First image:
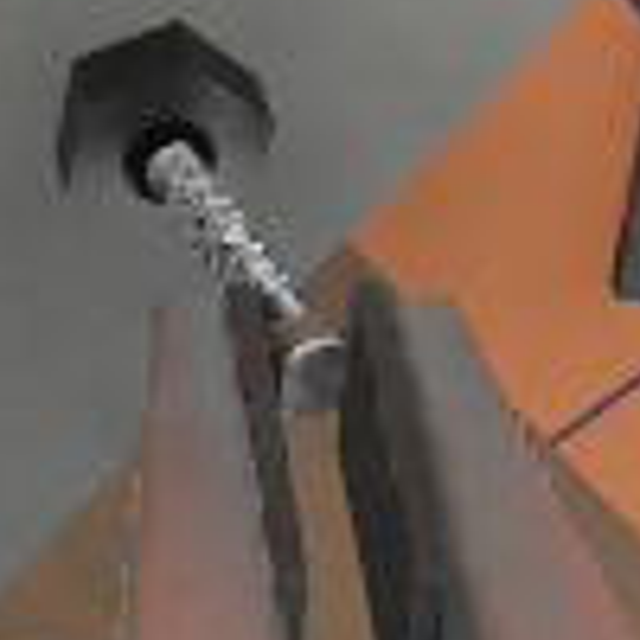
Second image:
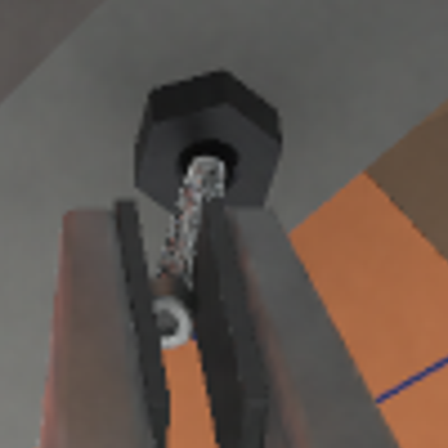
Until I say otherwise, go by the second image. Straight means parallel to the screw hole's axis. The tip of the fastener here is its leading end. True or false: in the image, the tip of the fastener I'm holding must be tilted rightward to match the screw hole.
False
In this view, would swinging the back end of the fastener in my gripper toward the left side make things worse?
Yes
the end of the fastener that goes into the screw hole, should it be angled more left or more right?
left
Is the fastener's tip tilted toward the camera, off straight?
No.
